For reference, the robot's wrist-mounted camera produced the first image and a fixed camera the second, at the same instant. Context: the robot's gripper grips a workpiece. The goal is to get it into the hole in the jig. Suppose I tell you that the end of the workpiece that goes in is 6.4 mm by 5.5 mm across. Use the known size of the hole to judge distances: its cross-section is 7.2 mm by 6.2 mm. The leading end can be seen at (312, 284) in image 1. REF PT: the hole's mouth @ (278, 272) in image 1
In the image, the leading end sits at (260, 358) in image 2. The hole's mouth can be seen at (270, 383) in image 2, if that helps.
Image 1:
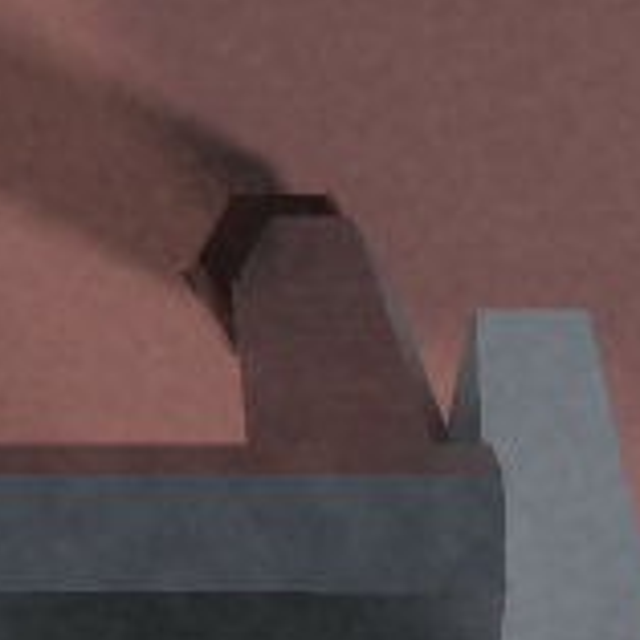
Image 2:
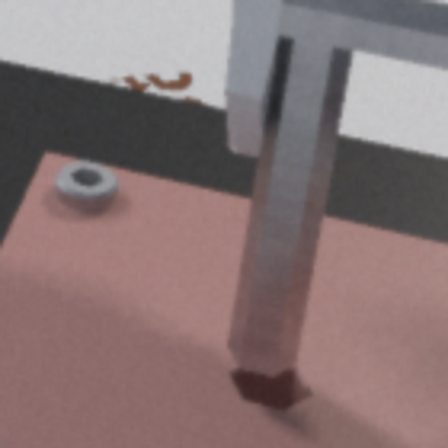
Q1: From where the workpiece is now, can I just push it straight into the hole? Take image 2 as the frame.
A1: Not yet. Shift the workpiece 1.2 mm right. Then guide it straight in.
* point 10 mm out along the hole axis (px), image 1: (288, 323)
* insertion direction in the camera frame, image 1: [0.00, -0.31, 0.95]
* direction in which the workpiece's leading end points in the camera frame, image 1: [0.00, -0.31, 0.95]
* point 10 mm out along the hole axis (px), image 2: (285, 298)
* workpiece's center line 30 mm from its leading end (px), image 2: (308, 89)
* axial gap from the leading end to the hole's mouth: 2.7 mm
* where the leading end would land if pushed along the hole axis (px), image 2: (257, 380)
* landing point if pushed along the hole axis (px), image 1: (309, 271)
